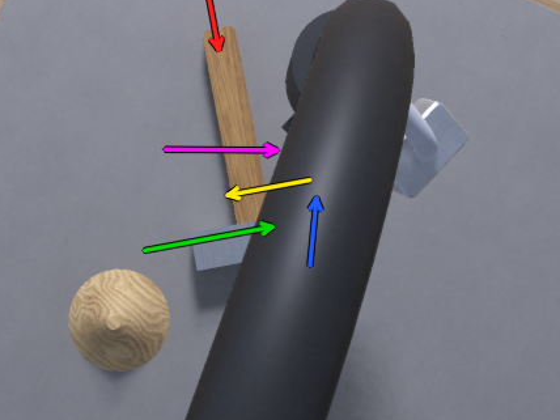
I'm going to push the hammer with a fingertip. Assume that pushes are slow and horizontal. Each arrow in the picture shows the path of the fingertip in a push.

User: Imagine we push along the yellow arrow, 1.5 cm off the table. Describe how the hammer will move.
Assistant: It slides, and turns counterclockwise by about 40° (seen from above).
